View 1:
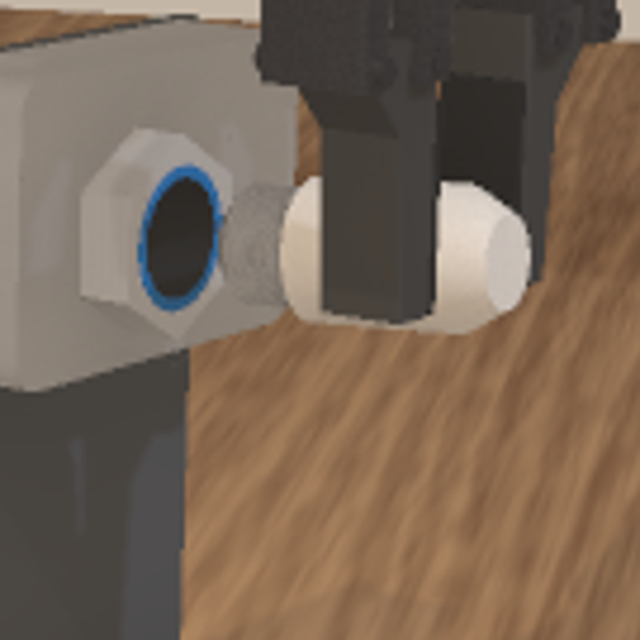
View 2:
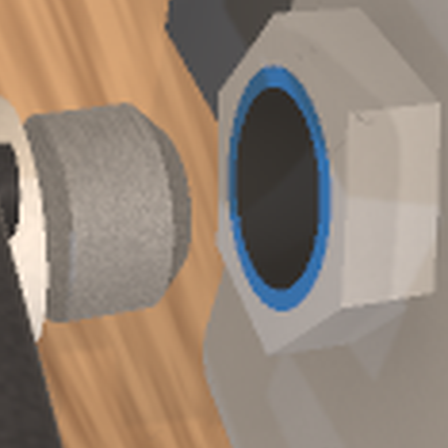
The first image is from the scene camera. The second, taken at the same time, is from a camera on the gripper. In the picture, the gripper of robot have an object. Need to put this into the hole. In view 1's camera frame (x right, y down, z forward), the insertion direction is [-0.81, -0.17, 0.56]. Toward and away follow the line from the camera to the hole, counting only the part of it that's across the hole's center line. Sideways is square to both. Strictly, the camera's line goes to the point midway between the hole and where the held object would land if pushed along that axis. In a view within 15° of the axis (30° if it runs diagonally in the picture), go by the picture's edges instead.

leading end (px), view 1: (238, 243)
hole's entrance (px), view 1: (180, 238)
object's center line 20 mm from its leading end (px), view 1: (351, 251)
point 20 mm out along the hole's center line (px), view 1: (287, 255)
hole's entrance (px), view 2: (274, 188)
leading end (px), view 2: (164, 200)
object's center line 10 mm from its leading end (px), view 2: (56, 217)
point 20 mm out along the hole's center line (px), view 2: (67, 205)
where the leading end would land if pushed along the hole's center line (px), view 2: (279, 190)
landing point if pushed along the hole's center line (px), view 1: (178, 233)
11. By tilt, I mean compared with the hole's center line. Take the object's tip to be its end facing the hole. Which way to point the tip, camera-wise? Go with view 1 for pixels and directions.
Away from the camera.
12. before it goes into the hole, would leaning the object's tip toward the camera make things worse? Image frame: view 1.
yes
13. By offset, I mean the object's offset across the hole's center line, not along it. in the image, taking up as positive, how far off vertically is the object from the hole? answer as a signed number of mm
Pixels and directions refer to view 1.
+0.7 mm
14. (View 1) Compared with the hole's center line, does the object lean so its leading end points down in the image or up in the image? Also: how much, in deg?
4 deg down
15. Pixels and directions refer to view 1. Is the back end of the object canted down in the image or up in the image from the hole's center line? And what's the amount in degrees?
4 deg up
